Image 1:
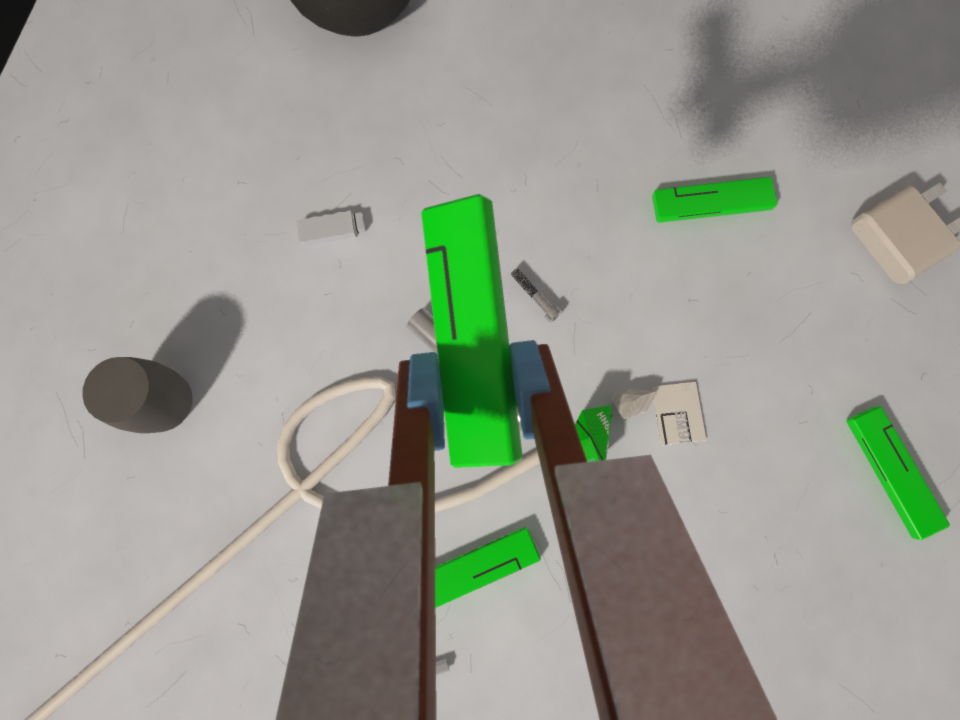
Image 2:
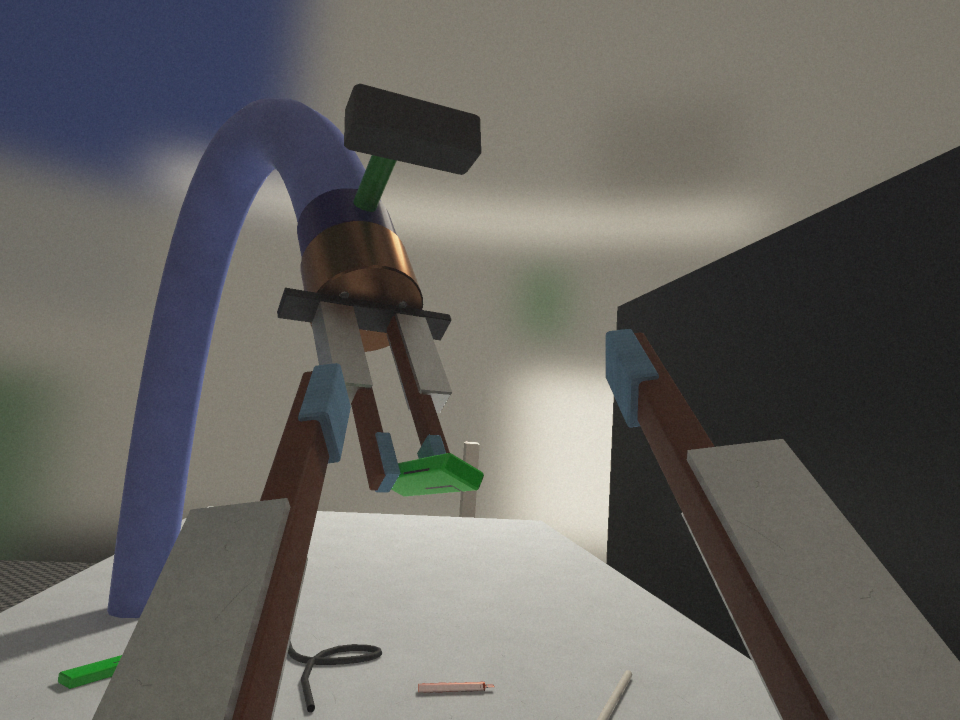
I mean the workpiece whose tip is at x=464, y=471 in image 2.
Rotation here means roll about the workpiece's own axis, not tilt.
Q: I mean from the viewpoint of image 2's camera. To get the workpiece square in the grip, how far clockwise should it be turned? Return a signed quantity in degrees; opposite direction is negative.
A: -26
